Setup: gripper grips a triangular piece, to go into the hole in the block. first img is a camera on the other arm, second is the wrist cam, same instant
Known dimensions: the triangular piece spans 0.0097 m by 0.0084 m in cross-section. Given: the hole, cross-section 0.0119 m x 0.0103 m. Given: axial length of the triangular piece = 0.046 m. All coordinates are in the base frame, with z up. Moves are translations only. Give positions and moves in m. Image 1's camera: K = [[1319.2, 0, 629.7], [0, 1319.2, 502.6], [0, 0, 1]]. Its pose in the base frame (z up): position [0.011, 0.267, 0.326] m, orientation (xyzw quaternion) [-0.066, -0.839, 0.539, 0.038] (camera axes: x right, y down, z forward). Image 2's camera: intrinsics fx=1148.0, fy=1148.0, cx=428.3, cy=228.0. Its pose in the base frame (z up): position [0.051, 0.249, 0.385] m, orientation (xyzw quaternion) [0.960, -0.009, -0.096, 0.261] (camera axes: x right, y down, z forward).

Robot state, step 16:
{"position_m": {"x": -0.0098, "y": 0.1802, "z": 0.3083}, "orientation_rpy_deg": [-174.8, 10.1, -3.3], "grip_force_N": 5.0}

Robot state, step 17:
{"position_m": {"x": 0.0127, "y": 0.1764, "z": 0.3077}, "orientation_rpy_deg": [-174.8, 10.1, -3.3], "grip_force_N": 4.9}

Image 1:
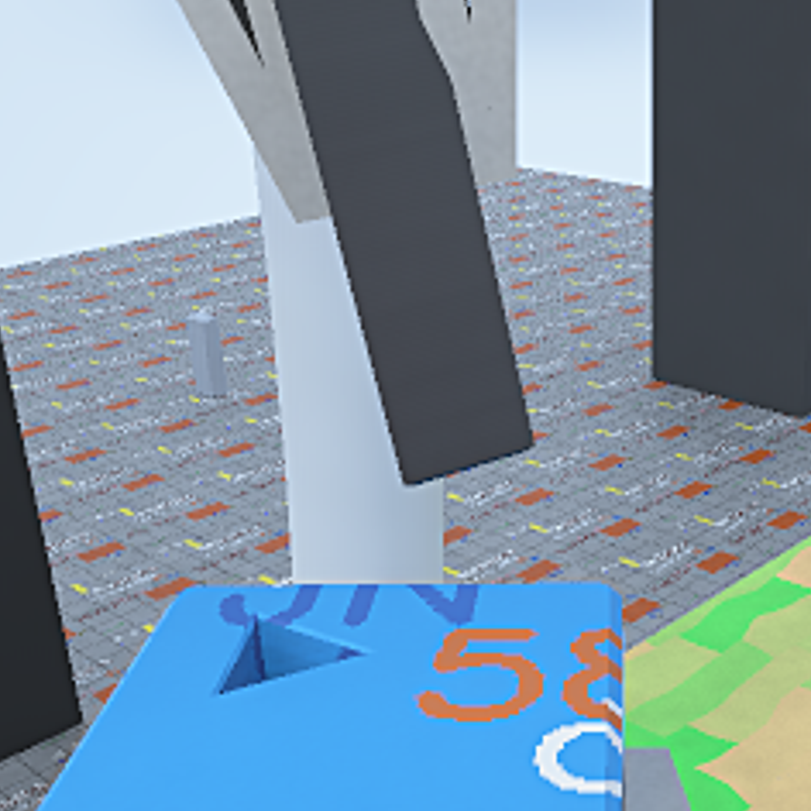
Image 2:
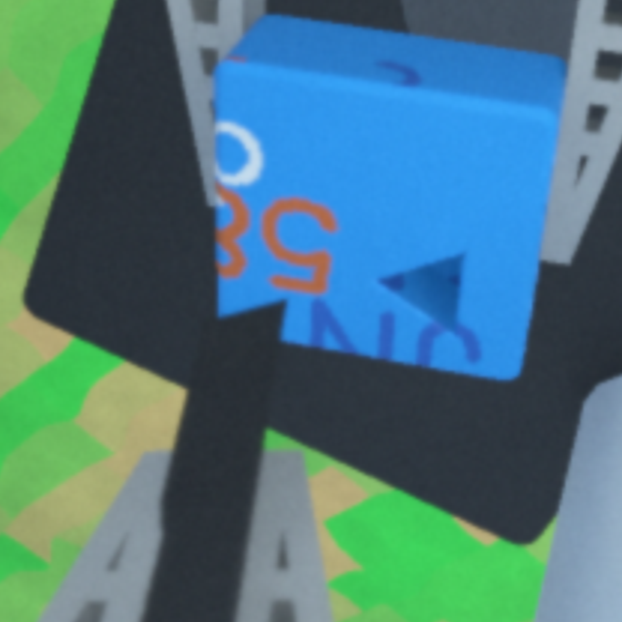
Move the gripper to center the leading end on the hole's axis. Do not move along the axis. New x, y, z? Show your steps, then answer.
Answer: Now at {"x": 0.0127, "y": 0.1764, "z": 0.3077}
Move by {"x": 0.0151, "y": -0.0068, "z": 0.0000}
x: 0.0127 + 0.0151 = 0.0278
y: 0.1764 - 0.0068 = 0.1696
z: 0.3077 + 0.0000 = 0.3077
=> {"x": 0.0278, "y": 0.1696, "z": 0.3077}

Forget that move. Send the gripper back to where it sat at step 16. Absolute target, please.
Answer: {"x": -0.0098, "y": 0.1802, "z": 0.3083}

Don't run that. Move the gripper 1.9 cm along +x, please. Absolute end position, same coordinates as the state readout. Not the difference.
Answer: {"x": 0.0317, "y": 0.1764, "z": 0.3077}
